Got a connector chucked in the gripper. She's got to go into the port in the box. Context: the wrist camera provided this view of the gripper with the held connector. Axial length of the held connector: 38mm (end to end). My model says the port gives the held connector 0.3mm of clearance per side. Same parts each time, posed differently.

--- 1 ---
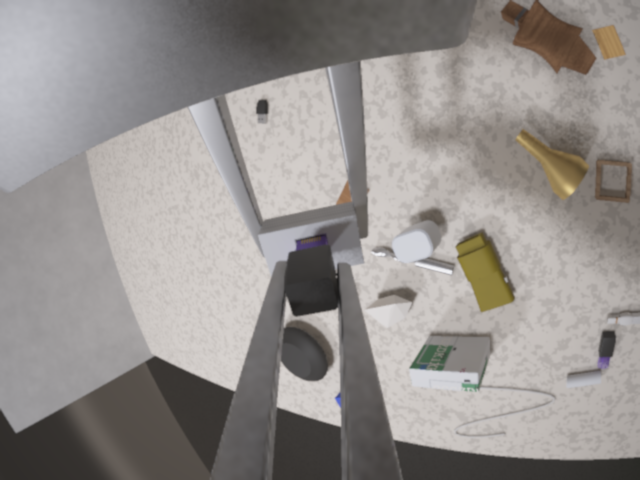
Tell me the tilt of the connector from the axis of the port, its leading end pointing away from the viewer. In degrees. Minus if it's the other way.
0
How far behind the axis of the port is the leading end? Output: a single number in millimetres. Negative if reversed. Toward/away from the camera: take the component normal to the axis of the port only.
0.0
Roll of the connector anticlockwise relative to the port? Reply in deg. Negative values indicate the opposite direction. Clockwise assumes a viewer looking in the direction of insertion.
0
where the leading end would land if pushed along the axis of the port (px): (312, 245)
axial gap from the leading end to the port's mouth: 0.2 mm

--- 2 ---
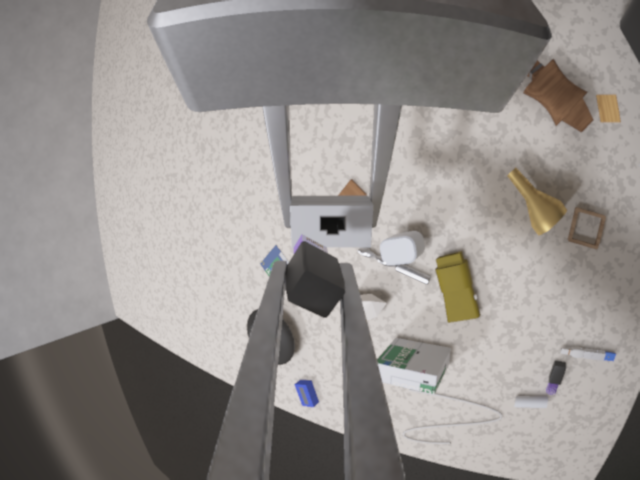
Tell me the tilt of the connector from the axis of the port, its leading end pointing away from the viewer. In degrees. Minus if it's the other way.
2
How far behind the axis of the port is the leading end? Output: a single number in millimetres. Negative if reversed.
-0.8
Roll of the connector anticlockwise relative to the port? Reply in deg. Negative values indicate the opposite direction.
-31
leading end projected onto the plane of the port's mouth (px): (311, 222)
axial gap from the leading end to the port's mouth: 28.4 mm

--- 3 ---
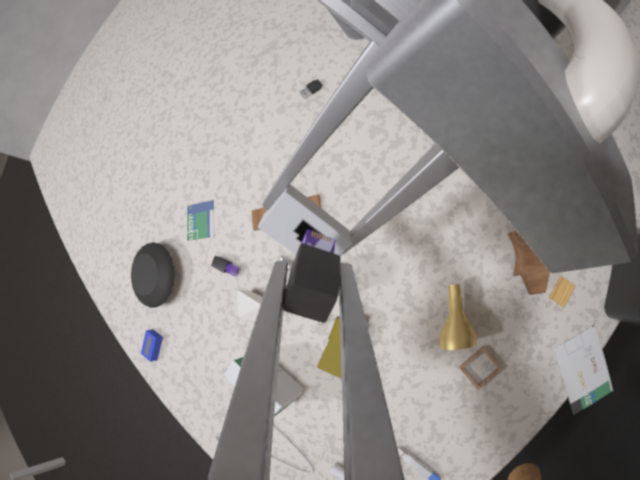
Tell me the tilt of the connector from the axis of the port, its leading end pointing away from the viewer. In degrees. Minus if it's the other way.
-8
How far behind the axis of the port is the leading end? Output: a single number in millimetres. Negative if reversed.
-5.9
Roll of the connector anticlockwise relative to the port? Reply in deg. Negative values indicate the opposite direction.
20
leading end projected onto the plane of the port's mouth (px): (318, 221)
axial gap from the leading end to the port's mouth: 22.6 mm

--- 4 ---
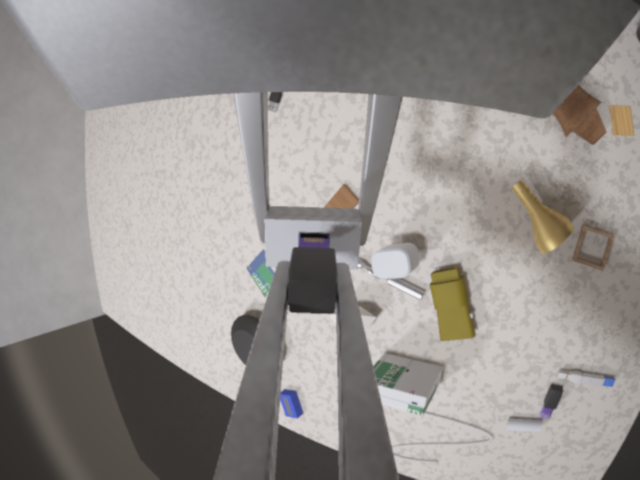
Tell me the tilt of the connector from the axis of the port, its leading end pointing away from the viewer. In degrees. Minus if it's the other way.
0
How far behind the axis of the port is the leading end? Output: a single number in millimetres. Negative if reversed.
0.0
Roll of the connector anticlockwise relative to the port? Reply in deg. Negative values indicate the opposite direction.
0
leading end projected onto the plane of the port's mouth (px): (313, 241)
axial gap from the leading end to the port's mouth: 4.7 mm

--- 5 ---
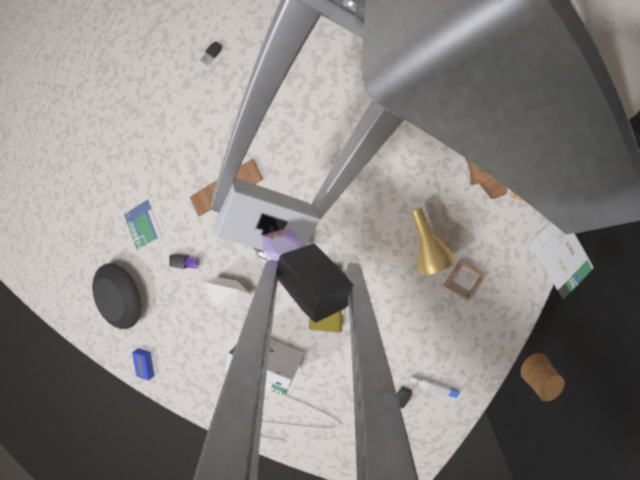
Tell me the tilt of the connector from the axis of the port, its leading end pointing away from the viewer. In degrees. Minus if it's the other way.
-13
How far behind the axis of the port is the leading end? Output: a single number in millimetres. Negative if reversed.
-1.6
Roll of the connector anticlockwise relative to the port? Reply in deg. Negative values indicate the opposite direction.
24
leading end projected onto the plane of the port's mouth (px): (269, 222)
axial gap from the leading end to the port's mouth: 13.3 mm

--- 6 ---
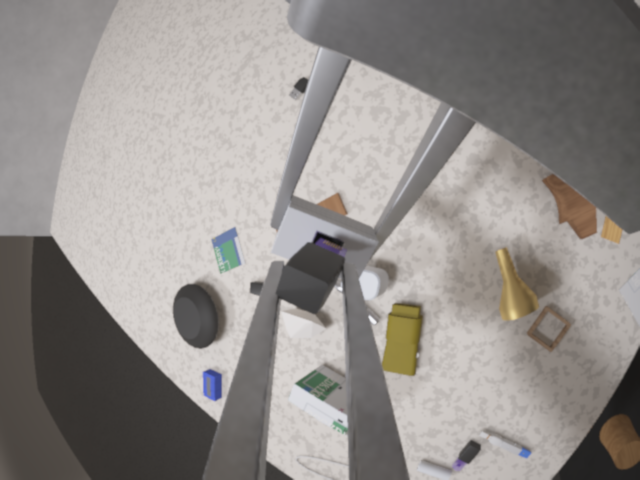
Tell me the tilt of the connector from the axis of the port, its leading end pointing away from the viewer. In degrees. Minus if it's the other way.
7
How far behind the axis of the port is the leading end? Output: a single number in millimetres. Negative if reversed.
1.2
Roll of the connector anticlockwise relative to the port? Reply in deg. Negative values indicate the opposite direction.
4
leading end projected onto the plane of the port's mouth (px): (331, 246)
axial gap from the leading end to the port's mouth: 4.1 mm

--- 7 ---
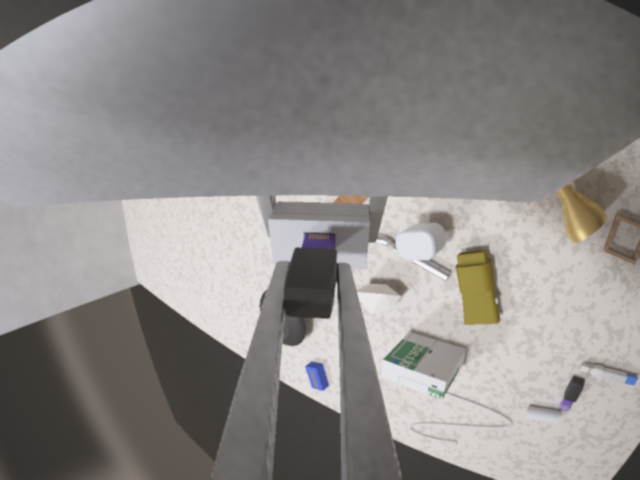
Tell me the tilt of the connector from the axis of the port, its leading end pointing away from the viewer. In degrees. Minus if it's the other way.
0
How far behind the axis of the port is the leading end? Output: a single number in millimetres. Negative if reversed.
-0.1
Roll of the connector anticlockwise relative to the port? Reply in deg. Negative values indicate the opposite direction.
0
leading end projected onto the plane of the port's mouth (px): (319, 241)
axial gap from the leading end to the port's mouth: 0.2 mm

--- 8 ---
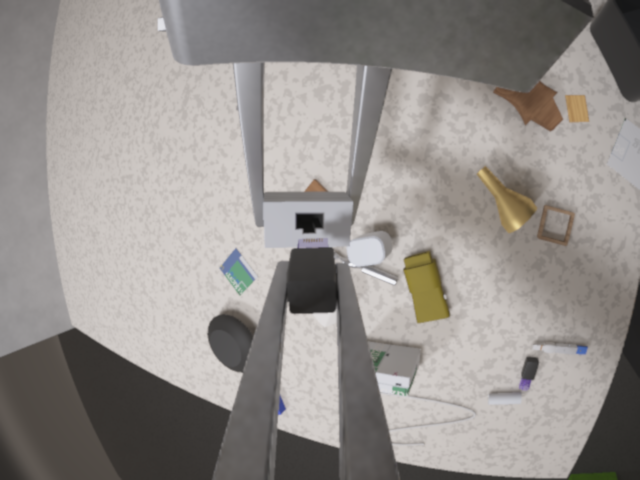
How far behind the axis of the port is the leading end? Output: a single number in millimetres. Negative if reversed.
4.0
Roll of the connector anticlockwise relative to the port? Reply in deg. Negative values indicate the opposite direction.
5
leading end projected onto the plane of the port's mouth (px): (308, 229)
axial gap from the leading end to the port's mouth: 17.7 mm
